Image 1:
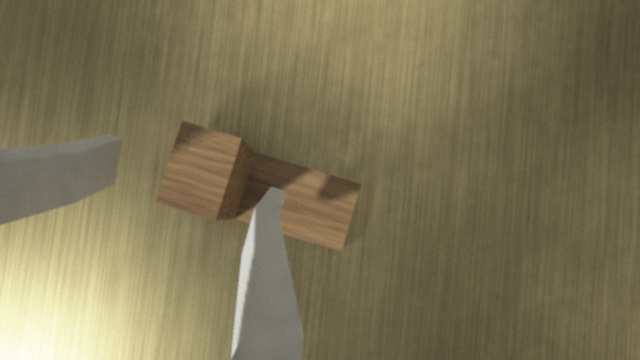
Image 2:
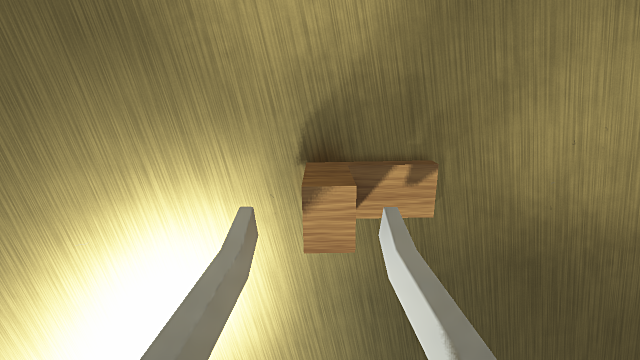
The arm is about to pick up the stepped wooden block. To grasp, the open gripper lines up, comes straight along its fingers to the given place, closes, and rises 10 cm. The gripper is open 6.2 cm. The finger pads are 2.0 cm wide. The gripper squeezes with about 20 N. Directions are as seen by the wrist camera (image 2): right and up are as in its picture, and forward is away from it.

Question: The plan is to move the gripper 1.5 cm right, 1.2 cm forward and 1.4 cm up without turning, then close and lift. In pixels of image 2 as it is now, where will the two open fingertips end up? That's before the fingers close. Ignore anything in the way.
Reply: [288, 191] and [403, 192]

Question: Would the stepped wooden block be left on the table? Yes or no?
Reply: No
